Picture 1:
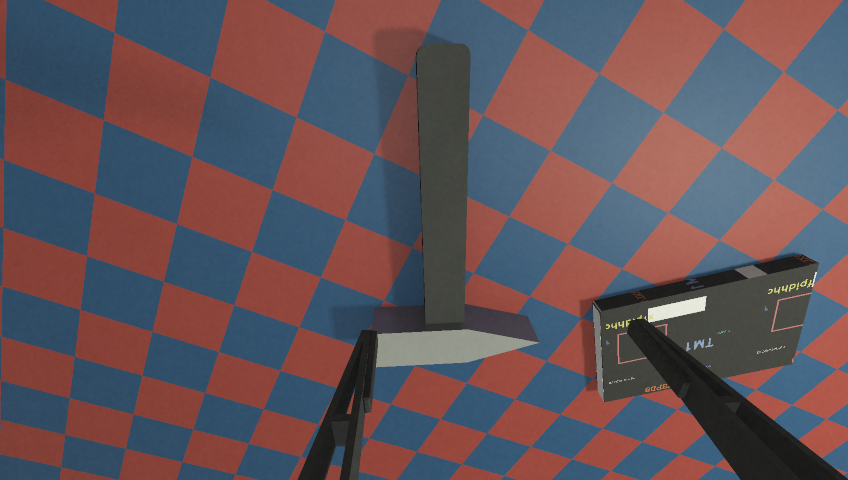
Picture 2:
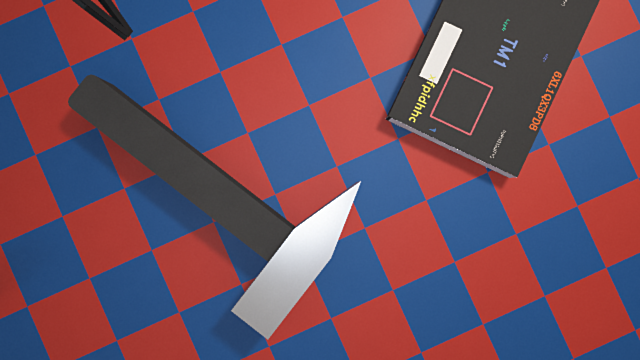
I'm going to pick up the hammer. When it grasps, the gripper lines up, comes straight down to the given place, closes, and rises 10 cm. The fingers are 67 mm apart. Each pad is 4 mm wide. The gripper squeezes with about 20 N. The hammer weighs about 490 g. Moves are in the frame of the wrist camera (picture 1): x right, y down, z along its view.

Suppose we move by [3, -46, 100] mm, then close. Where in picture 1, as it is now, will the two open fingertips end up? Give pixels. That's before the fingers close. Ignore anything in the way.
[407, 200] and [532, 196]

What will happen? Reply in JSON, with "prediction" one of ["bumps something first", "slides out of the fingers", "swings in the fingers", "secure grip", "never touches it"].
{"prediction": "swings in the fingers"}

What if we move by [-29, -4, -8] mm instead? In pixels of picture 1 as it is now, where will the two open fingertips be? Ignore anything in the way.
[252, 329] and [527, 318]

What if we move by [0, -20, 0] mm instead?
[377, 260] and [627, 252]

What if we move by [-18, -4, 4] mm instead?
[313, 316] and [554, 307]

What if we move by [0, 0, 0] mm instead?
[377, 334] and [627, 324]

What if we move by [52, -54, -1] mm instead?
[576, 131] and [826, 124]

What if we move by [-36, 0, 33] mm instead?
[288, 312] and [478, 304]

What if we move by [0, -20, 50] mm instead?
[393, 252] and [560, 246]

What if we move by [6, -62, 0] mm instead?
[401, 100] and [650, 94]
